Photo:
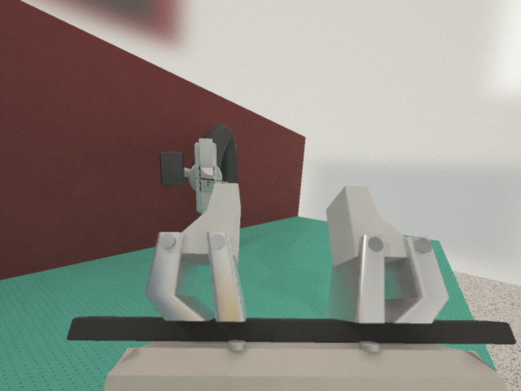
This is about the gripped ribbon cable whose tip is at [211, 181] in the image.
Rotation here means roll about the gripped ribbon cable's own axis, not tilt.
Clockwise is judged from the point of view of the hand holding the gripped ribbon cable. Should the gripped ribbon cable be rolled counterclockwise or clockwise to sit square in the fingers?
Clockwise
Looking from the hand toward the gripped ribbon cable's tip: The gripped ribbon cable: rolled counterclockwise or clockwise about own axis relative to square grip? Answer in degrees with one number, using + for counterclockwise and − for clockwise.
+6
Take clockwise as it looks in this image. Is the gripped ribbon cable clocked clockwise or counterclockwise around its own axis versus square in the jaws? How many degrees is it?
6° clockwise
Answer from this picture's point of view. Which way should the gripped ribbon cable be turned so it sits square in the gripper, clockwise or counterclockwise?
Counterclockwise
